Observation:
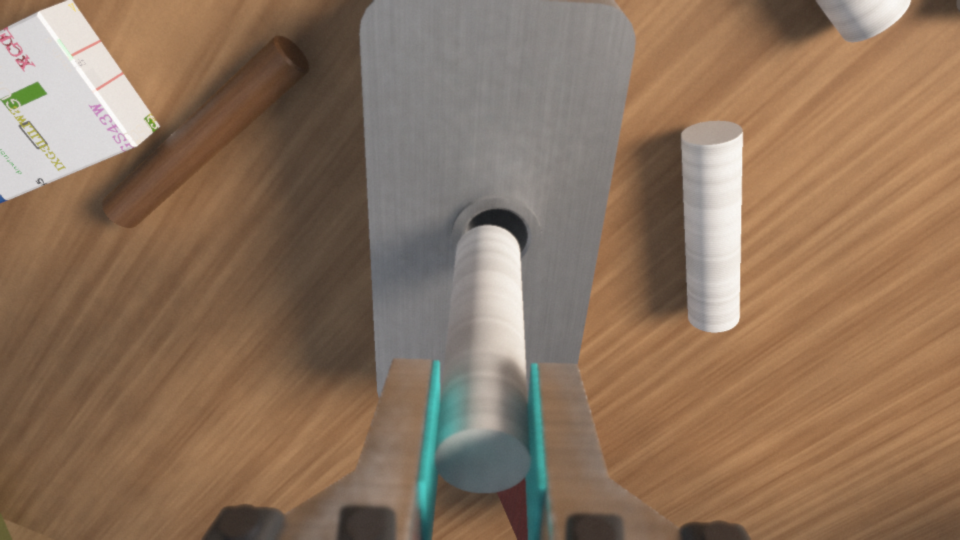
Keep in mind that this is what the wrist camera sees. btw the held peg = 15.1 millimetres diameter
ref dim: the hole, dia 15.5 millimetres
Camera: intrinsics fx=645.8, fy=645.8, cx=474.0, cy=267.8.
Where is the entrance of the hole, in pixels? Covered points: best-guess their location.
(496, 238)
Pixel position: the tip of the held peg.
(487, 253)
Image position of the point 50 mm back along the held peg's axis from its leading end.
(483, 406)
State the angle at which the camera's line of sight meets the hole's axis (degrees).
31°
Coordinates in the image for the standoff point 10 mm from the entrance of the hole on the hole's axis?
(496, 260)
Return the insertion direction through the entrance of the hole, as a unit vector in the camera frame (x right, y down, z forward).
[0.02, -0.55, 0.83]
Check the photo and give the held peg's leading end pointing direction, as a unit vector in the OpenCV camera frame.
[0.03, -0.55, 0.84]
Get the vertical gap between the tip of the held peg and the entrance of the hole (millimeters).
7.2 mm
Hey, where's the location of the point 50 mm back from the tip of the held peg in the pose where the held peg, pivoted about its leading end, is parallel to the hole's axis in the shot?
(486, 408)
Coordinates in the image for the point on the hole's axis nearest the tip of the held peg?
(496, 253)
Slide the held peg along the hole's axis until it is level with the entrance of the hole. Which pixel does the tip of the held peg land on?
(488, 237)
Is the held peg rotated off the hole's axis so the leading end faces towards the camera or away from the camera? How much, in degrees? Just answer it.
0°
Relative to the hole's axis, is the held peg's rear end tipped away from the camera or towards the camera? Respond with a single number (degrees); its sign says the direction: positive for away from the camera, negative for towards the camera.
0
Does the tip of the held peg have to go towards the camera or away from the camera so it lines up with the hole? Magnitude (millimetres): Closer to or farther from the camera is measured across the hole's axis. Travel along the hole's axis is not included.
away, 0.2 mm
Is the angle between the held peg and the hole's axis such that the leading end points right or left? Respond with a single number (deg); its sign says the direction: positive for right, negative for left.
0
